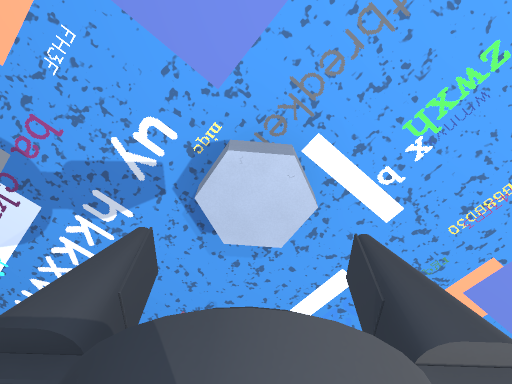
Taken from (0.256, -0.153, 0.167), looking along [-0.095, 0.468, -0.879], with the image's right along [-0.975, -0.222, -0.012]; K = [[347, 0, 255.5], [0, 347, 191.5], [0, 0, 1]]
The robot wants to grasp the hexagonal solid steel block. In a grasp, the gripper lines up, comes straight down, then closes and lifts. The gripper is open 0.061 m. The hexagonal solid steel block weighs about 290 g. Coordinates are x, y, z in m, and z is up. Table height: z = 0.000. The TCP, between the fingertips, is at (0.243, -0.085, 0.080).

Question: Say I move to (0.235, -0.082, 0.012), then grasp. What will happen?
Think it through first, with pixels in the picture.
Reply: Open fingertips: (208, 171) and (332, 175)
Their height above the table: 0.012 m
Way in: a finger hits the hexagonal solid steel block at (207, 188).
Answer: A finger hits the hexagonal solid steel block on the way in.

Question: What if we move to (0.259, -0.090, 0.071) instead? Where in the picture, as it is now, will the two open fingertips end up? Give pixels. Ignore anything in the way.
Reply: (112, 213) and (300, 219)

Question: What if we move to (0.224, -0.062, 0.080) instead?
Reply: (203, 311) and (377, 316)

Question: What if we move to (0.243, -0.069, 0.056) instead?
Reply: (168, 244) and (321, 249)
